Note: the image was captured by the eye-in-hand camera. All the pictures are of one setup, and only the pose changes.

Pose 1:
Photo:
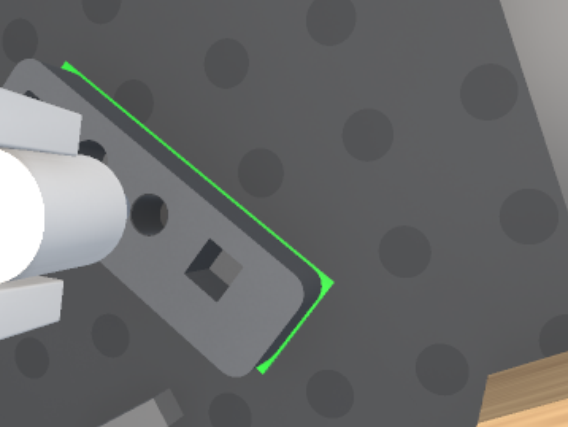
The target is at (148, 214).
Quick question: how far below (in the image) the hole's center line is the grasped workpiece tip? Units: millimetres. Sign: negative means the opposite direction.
-1

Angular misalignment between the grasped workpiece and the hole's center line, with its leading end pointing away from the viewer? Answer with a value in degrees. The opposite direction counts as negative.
+2.1

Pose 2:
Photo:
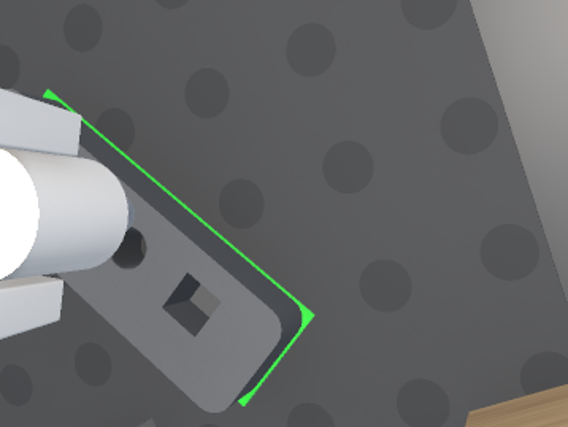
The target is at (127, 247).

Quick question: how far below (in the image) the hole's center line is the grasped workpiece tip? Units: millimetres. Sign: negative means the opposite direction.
-7

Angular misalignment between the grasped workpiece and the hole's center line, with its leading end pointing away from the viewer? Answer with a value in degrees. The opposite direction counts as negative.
0.0

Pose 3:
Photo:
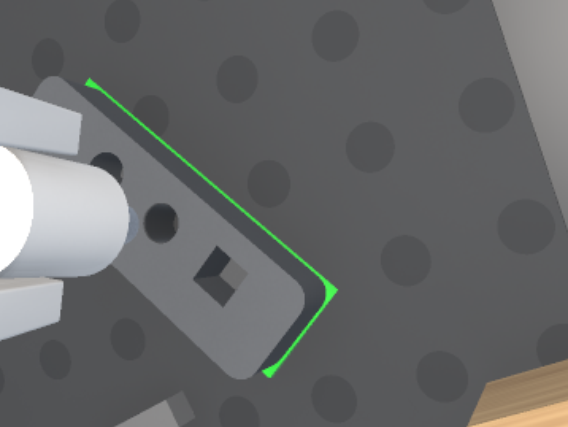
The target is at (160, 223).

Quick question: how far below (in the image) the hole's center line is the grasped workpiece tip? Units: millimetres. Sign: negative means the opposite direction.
0

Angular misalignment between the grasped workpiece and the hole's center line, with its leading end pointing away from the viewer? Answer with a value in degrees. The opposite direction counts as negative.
+0.4

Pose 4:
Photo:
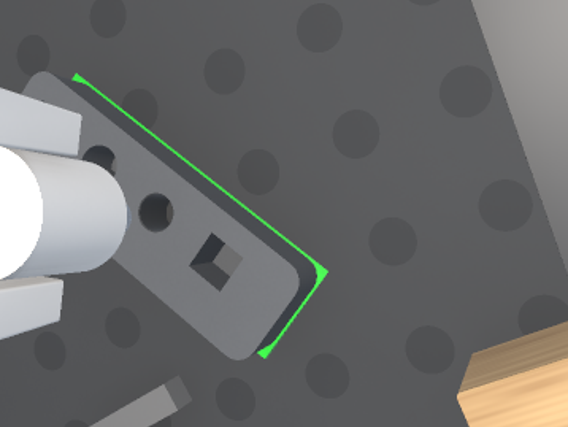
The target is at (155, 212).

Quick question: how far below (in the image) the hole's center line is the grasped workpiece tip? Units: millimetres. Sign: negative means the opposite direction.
+1

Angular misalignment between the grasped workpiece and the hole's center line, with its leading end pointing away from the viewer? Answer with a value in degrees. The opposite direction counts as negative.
+2.1

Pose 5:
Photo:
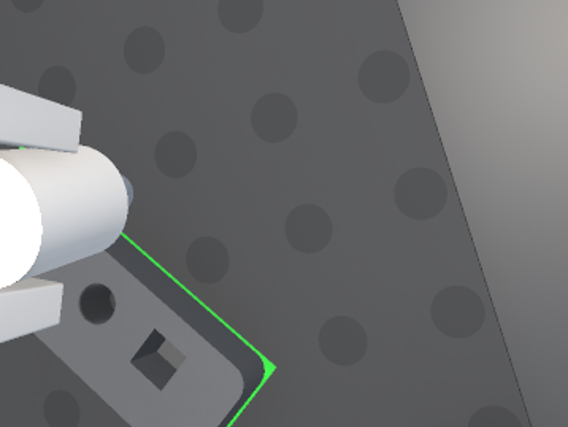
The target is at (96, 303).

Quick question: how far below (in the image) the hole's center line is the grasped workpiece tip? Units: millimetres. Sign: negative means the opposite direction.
-24

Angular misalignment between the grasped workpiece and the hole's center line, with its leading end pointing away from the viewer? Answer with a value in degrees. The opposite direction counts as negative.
-2.1

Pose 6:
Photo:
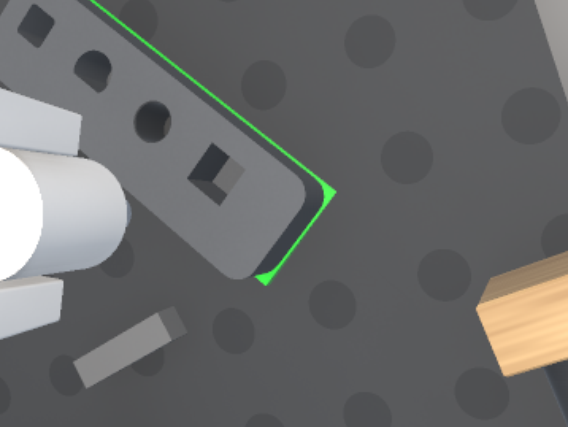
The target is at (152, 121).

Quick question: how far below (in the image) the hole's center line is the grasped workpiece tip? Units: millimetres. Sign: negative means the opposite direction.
+21

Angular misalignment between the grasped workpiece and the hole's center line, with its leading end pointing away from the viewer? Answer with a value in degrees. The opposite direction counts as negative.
+2.4

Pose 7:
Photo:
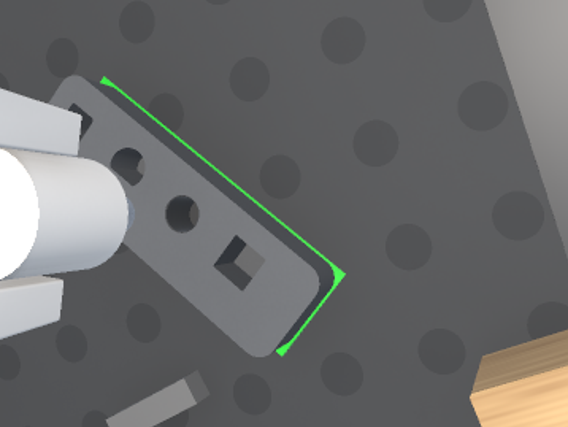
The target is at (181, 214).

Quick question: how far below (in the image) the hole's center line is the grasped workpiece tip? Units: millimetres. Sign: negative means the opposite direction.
0

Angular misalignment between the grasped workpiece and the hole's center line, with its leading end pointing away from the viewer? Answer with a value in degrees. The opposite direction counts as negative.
0.0
